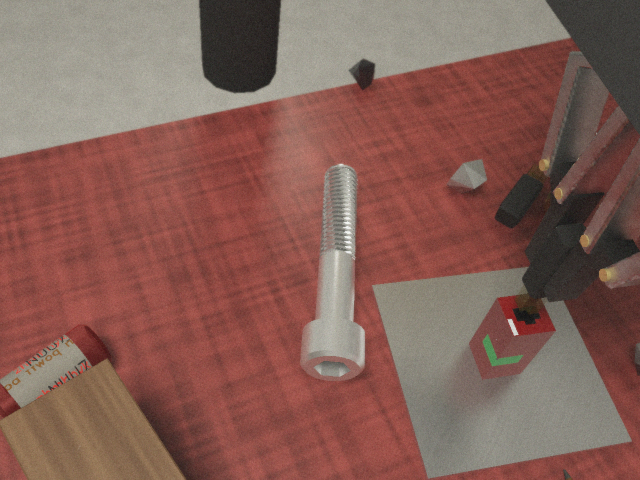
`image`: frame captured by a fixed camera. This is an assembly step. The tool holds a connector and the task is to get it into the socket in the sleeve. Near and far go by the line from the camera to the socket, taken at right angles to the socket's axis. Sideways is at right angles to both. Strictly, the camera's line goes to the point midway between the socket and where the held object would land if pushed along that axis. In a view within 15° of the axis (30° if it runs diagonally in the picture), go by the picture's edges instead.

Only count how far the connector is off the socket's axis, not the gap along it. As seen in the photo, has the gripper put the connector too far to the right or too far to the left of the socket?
It has put it too far to the left.
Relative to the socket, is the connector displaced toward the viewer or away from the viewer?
Away from the viewer
